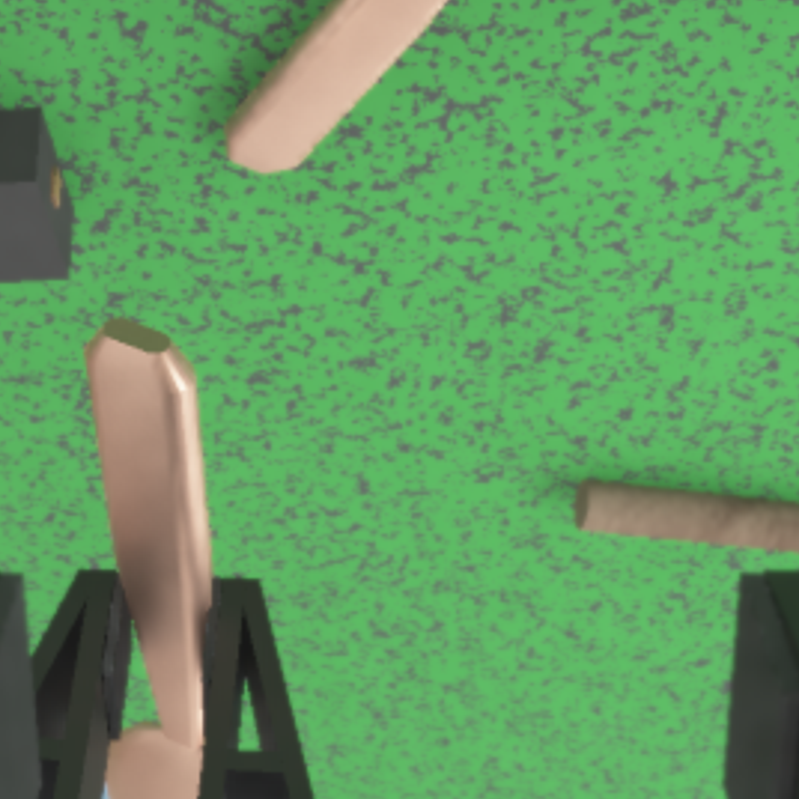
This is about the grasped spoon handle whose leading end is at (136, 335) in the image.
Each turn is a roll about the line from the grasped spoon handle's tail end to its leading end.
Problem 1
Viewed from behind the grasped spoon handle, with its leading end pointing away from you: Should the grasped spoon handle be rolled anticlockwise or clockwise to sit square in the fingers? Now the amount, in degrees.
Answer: 24° clockwise

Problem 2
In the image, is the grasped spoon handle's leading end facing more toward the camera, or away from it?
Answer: Toward
